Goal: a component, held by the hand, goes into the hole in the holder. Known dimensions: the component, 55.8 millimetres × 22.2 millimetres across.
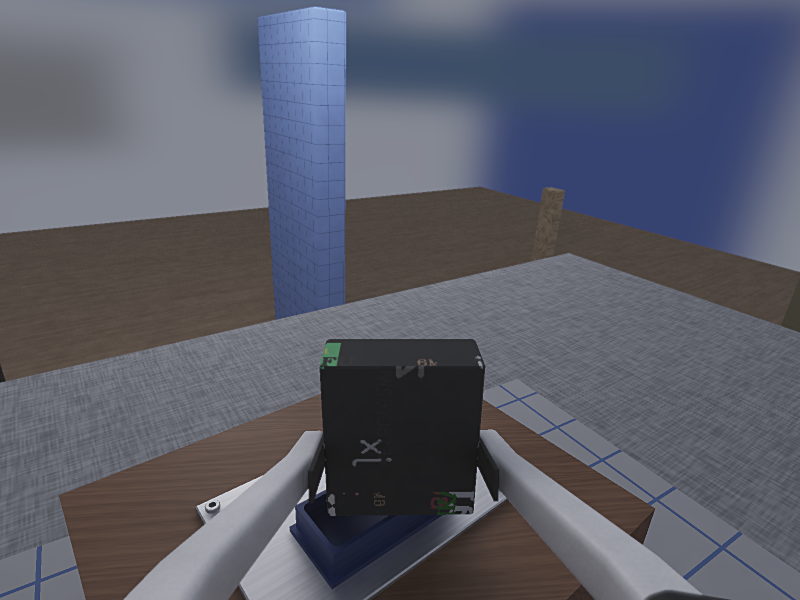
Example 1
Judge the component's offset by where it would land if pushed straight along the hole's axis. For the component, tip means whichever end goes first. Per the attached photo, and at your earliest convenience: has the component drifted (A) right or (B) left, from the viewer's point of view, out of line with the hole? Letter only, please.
A
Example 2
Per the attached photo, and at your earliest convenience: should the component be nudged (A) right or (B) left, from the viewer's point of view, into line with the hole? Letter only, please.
B
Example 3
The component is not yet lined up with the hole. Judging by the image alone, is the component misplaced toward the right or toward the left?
Toward the right
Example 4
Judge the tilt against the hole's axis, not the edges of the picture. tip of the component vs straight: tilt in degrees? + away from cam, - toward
-3°
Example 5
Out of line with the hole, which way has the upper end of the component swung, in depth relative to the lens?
Away from the lens
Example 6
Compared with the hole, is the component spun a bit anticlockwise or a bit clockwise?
clockwise
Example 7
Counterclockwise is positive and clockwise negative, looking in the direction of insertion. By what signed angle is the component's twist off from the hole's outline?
-38°
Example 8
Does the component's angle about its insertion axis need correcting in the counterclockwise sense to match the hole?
Yes.
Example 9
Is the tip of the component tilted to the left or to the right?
The tip is tilted to the right.
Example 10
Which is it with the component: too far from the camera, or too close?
Too close to the camera, 4 mm.
